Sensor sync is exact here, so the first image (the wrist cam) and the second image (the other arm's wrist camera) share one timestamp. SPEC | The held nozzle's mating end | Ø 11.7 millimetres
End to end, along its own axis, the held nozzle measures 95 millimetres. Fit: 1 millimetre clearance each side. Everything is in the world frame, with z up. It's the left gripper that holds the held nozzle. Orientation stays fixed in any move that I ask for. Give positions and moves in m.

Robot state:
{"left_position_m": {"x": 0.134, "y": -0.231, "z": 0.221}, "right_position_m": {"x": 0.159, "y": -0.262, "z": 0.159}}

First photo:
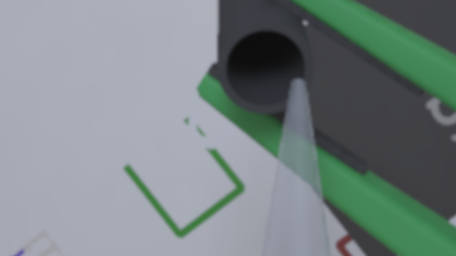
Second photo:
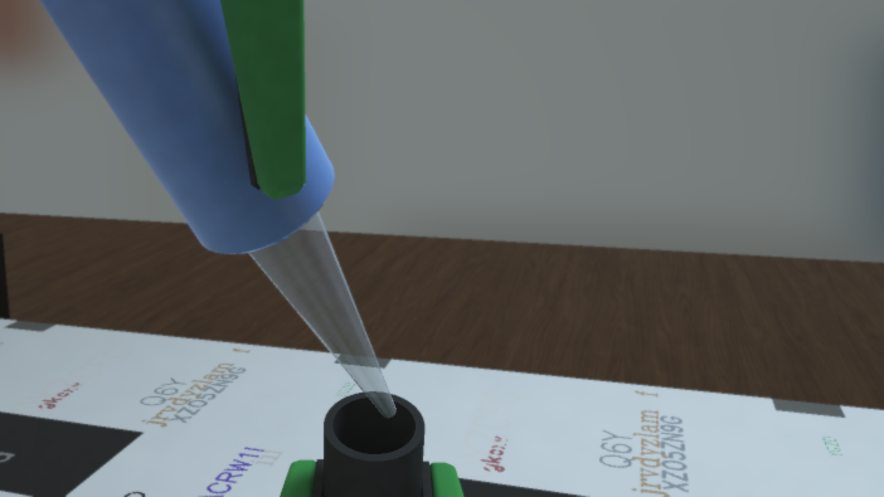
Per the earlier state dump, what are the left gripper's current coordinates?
{"x": 0.134, "y": -0.231, "z": 0.221}
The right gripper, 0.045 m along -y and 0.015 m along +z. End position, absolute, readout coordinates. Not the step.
{"x": 0.159, "y": -0.307, "z": 0.174}
